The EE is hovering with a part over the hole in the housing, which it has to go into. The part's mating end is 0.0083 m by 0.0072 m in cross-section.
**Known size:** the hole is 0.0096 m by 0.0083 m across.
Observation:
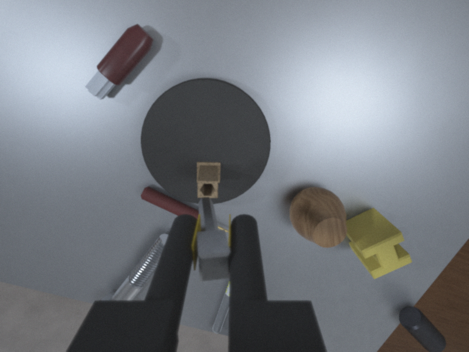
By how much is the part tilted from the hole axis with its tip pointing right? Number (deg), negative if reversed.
-5

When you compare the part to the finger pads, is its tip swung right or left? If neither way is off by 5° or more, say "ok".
Left

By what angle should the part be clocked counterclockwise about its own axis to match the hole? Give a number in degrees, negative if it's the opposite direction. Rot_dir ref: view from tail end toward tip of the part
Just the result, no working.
-3

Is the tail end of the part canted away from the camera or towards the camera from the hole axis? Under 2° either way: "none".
Towards

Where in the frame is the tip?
(205, 203)

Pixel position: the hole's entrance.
(207, 189)

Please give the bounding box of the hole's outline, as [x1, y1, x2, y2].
[200, 183, 214, 195]

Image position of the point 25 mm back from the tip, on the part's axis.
(208, 224)

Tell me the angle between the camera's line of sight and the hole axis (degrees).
24

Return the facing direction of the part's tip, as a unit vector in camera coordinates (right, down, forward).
[-0.16, -0.31, 0.94]

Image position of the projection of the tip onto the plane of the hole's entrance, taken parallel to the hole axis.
(206, 190)

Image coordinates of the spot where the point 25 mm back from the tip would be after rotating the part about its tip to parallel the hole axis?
(204, 226)

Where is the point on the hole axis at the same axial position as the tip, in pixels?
(206, 202)

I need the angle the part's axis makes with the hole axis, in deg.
6
